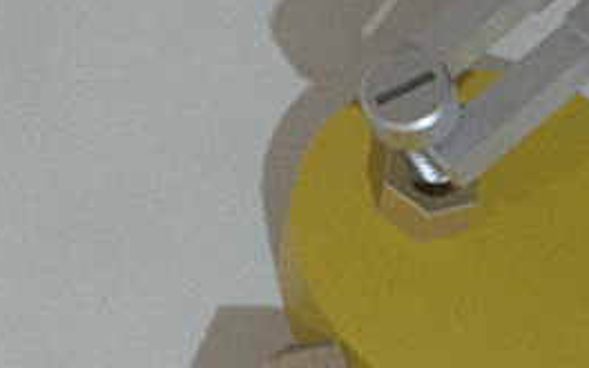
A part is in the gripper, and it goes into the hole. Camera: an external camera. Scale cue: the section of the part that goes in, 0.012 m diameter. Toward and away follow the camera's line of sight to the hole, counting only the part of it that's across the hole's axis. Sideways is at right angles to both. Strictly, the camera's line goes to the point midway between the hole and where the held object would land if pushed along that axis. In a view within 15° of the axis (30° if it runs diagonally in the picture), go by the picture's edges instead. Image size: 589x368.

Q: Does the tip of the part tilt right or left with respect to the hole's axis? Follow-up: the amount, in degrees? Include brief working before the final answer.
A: Tip at (435, 163)
30 mm back along its center line: (411, 102)
If it were straight, that would be at (458, 92)
The difference has a component of 41.8 px left
At about 4.22 px/mm, that's 41.8 / 4.22 = 9.9 mm
Its top leans asin(9.9 / 30) = 19° that way, so its tip points right
So: Right, 19°

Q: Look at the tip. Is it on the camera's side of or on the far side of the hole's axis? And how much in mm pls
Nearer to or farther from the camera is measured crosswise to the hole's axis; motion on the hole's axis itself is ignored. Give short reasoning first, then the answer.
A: Tip at (435, 163), hole at (432, 172)
Gap along the axis ≈ 3.8 mm
Pushed straight in, it lands at (433, 172)
Its miss has a component of 0.9 px away from the camera
Scale that way ≈ 3.1 px/mm
Offset = 0.9 / 3.1 = 0.3 mm
So: Far side, 0.3 mm

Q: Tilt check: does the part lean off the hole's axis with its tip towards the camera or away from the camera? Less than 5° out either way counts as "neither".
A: Away
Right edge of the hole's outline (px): (457, 181)
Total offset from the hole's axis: 0.3 mm
